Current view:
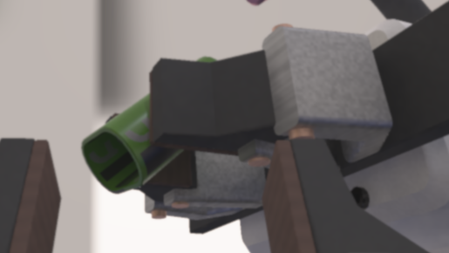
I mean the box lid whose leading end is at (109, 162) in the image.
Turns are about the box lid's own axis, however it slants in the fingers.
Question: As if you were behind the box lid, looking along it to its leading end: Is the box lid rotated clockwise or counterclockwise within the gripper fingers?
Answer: Counterclockwise

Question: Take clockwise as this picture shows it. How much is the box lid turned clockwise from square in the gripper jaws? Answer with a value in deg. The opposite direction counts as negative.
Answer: 7

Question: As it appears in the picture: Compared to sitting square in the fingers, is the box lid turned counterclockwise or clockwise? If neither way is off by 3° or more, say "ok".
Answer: Clockwise

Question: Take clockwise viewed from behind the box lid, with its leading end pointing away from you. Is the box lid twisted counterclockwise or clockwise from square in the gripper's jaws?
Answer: Counterclockwise
